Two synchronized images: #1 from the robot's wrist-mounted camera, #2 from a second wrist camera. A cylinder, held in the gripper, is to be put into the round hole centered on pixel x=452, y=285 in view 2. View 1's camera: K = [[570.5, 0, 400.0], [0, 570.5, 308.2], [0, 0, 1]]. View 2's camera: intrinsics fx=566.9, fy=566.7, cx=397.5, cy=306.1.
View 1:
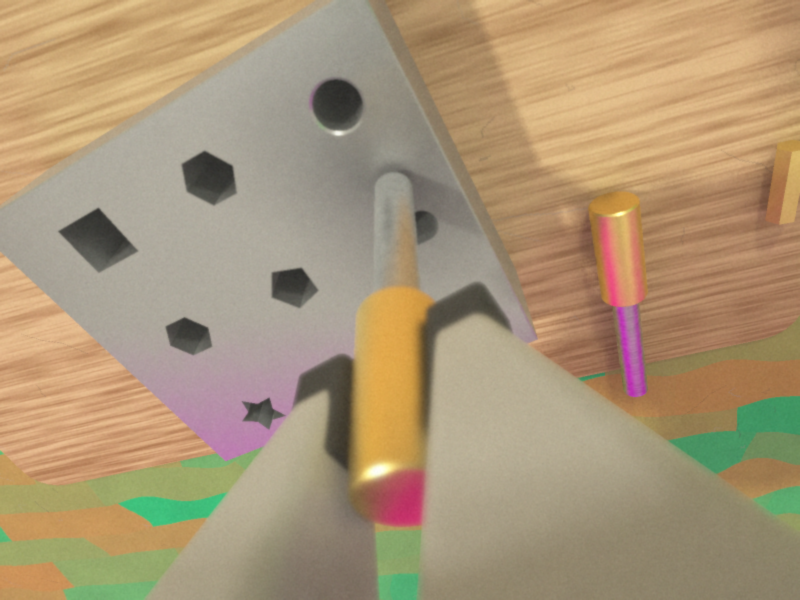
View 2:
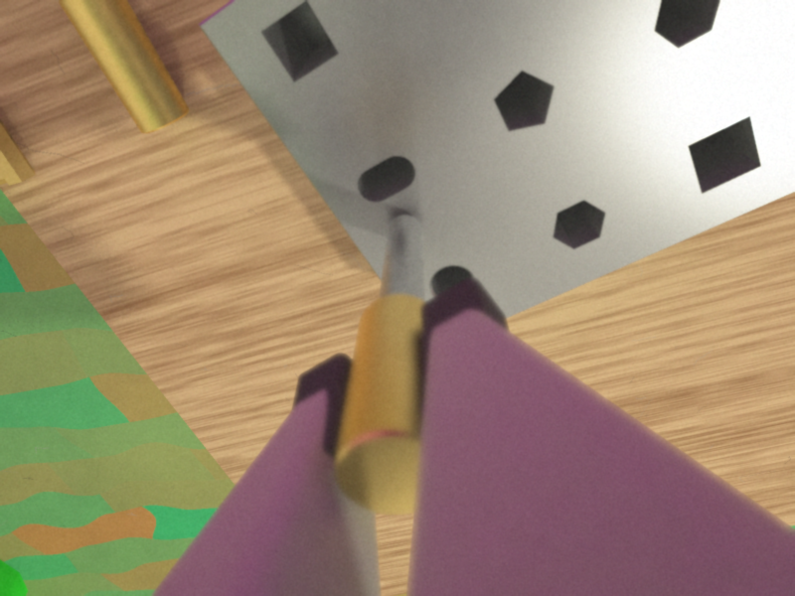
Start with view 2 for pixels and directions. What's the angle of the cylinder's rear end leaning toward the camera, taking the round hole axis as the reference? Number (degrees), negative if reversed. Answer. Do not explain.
6
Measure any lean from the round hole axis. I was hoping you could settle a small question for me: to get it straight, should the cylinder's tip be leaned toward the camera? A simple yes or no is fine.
Yes
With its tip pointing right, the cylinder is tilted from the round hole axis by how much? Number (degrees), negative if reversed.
1
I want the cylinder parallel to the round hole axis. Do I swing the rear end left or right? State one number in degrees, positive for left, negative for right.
-1
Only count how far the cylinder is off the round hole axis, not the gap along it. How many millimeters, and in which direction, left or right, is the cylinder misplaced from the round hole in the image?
10.4 mm, left
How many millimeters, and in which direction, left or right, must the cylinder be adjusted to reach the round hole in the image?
10.4 mm, right
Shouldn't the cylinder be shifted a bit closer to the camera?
No
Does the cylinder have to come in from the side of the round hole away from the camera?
No
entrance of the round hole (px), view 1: (337, 106)
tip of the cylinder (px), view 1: (393, 189)
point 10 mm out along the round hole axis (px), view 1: (332, 121)
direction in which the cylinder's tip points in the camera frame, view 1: [-0.03, -0.65, 0.76]
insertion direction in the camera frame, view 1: [0.00, -0.58, 0.82]
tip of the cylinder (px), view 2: (405, 231)
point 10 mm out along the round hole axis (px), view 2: (455, 307)
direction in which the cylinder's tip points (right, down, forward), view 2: [0.03, -0.50, 0.87]
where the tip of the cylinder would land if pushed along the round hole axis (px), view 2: (405, 226)
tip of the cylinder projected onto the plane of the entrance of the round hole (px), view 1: (393, 184)
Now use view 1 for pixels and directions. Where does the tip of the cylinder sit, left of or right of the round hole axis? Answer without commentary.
right
